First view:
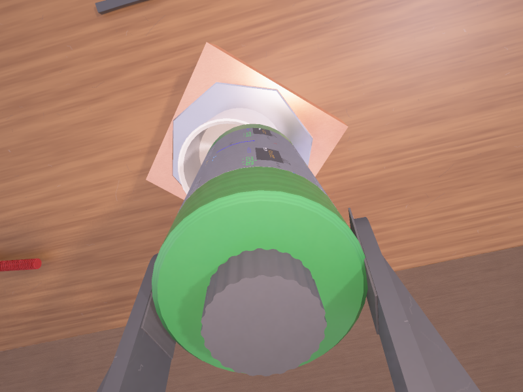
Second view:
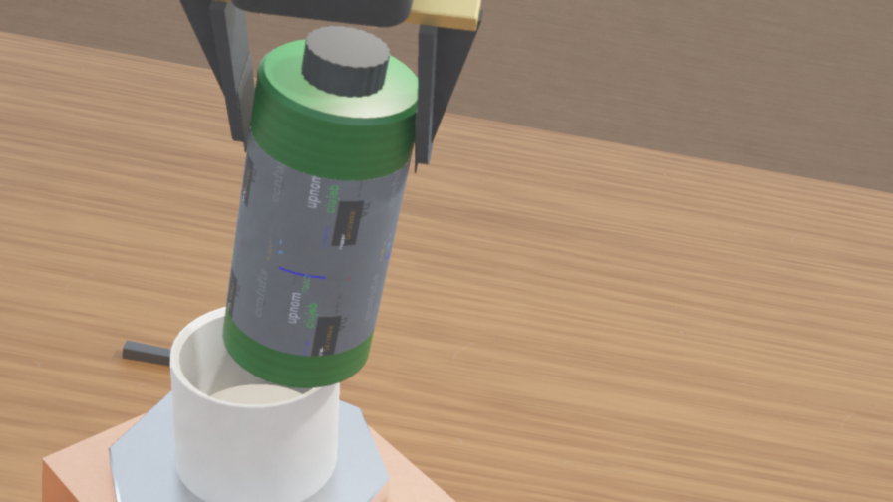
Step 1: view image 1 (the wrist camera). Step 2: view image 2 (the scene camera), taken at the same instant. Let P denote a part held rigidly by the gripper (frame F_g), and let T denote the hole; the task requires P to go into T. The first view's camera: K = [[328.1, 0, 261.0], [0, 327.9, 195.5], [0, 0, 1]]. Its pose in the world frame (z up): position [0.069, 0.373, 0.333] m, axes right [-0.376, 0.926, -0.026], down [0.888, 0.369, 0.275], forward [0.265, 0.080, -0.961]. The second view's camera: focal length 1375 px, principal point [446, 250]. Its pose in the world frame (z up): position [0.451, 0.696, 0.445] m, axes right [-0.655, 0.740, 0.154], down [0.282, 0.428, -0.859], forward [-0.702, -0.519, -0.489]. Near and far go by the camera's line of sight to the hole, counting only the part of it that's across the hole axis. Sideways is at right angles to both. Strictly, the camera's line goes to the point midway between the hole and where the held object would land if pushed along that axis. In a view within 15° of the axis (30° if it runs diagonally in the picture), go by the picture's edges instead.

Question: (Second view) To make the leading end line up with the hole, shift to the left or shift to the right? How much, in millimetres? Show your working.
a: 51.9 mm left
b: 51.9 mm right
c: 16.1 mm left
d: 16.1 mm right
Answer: Leading end at [296, 342], hole at [256, 352]
Gap along the axis ≈ 8.3 mm
Pushed straight in, it lands at [295, 358]
Its miss has a component of 39.8 px to the right
Scale that way ≈ 2.47 px/mm
Offset = 39.8 / 2.47 = 16.1 mm
So: c
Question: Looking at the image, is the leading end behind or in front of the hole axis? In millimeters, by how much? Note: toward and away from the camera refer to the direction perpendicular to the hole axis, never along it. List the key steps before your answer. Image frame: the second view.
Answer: The second view: leading end at [296, 342], hole at [256, 352]
The first view: leading end at [252, 171], hole at [229, 172]
Let g be the gap along the axis, d the offset away from the second view's camera, and s the offset to the right in the second view
s ≈ 16.1 mm
In the second view it looks 3.7 mm out along the axis: 0.79 g + 0.62 d - 0.01 s = 3.7
In the first view it looks 12.5 mm across the axis (right is positive): -0.83 d + 0.56 s = 12.5
Solving: g = 8.2 mm, d = -4.2 mm
So: 4.2 mm in front
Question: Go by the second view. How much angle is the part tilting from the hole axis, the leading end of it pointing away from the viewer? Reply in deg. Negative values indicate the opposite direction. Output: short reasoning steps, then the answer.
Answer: If it were straight, the part would be seen about 52° from end-on
It's seen about 51° from end-on
Its back end leans 52 - 51 = 1° toward the viewer, so its leading end points away from the viewer
So: 1
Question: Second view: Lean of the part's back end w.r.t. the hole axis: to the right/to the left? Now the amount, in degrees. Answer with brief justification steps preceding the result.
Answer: Leading end at [296, 342]
50 mm back along its center line: [313, 242]
If it were straight, that would be at [297, 239]
The difference has a component of 16.0 px to the right
At about 2.62 px/mm, that's 16.0 / 2.62 = 6.1 mm
Its back end leans asin(6.1 / 50) = 7° that way, so its leading end points to the left
So: 7° right
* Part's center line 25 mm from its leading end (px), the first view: [253, 184]
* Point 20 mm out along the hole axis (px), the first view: [223, 182]
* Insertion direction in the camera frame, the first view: [0.08, -0.36, 0.93]
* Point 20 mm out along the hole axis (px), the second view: [255, 312]
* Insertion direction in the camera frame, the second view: [-0.07, 0.83, 0.55]
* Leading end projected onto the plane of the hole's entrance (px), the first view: [254, 168]
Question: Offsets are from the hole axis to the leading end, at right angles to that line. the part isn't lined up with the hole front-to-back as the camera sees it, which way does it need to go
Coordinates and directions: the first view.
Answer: back, away from the camera
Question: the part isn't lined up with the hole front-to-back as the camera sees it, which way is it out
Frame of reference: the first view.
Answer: forward, toward the camera
